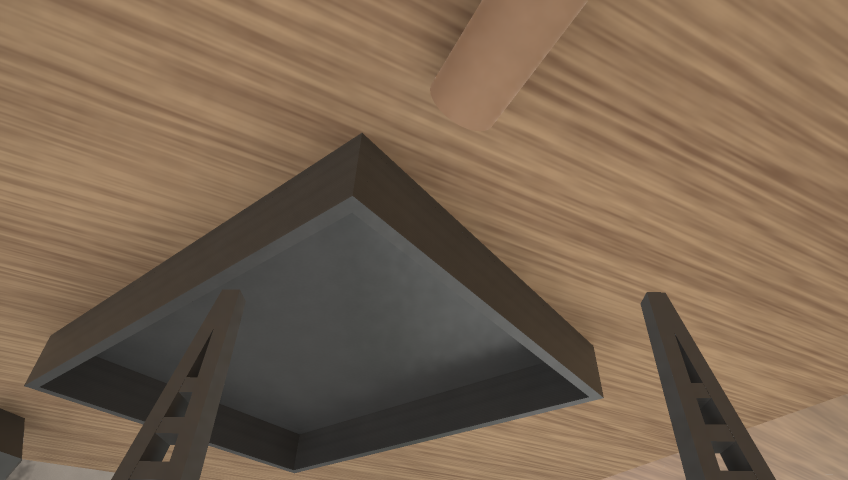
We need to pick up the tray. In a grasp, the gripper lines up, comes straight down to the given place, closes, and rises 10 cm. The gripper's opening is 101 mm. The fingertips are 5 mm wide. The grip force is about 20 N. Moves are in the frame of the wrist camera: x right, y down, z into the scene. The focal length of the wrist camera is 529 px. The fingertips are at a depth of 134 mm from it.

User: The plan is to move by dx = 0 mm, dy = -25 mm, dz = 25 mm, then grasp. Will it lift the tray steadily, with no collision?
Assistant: No
